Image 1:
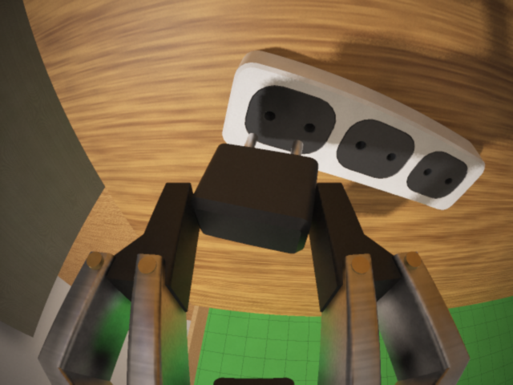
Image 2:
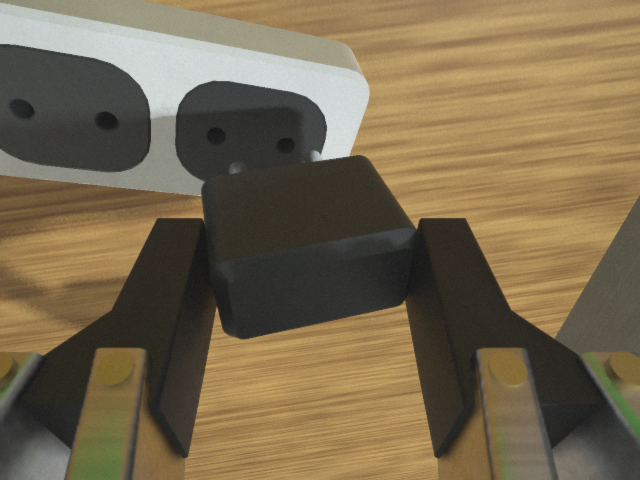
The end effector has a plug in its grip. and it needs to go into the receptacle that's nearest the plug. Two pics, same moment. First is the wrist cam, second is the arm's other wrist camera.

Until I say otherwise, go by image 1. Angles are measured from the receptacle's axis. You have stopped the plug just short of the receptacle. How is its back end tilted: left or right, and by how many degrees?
Left, 7°
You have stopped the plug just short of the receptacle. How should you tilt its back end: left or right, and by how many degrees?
Right, 7°
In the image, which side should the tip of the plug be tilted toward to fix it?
Left
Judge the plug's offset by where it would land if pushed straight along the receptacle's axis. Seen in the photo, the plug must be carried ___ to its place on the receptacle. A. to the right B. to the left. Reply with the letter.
A
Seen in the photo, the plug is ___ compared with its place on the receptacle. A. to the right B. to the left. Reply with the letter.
B
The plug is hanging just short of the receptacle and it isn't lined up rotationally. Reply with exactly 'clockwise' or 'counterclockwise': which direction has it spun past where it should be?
counterclockwise
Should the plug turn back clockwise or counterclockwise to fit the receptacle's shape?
clockwise
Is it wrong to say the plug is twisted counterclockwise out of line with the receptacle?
No
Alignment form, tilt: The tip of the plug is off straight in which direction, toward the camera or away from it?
The tip is off straight by 4° toward the camera.
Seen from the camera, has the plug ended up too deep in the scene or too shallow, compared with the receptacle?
Too deep
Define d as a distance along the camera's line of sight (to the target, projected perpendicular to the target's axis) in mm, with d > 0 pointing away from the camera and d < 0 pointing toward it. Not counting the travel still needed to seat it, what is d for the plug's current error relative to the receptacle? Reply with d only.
1.3
